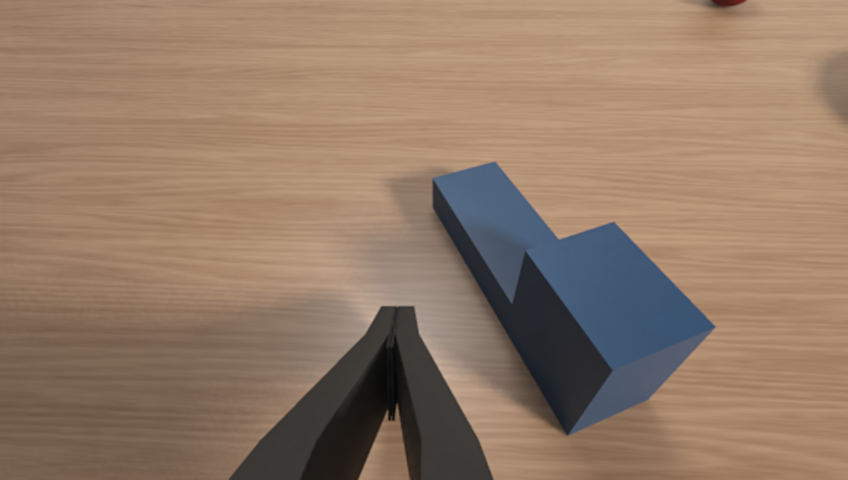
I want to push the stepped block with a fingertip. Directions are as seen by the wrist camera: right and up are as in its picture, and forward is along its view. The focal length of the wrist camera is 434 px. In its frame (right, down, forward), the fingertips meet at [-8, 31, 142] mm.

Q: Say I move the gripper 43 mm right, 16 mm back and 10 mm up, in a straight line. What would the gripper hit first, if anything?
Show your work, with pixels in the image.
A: Path of the gripper's tip: [398, 336] to [542, 314]
Height above the table: 13 mm to 31 mm
After 38 mm, a finger hits the stepped block at [531, 285].
Answer: The stepped block

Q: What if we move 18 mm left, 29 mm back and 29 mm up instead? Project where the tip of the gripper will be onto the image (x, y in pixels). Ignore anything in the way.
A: [321, 249]

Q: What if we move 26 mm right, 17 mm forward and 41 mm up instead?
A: [471, 213]
